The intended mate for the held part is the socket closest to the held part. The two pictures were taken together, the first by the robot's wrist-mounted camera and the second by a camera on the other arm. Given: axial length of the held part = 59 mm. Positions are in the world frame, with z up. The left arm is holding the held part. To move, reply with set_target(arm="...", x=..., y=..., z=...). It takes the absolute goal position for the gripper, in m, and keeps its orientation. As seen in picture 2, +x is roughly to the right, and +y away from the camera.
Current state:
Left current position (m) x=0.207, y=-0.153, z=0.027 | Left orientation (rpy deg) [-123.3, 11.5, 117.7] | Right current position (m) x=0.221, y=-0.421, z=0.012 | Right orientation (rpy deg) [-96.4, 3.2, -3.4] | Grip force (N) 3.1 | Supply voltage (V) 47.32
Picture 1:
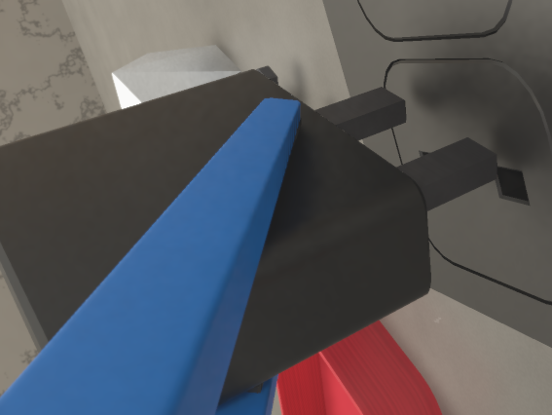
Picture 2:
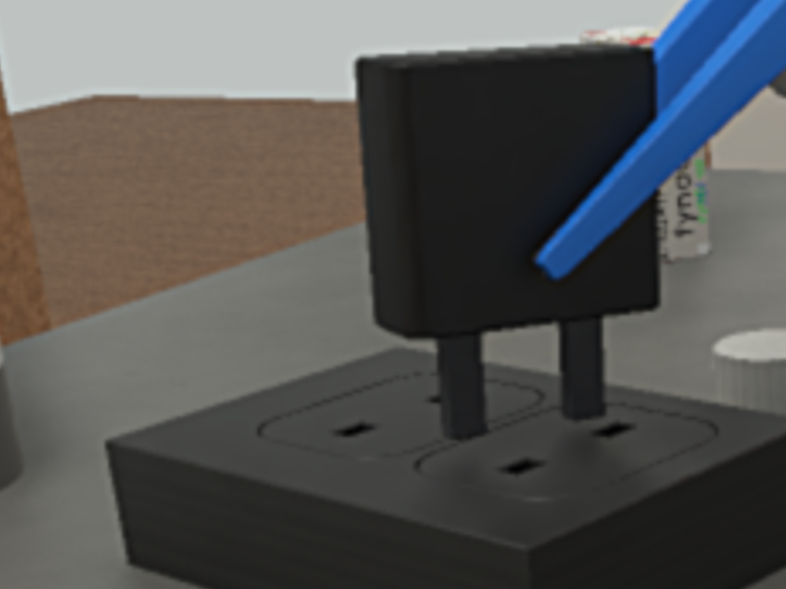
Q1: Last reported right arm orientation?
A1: [-96.4, 3.2, -3.4]
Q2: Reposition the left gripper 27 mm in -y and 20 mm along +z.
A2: set_target(arm="left", x=0.207, y=-0.180, z=0.047)
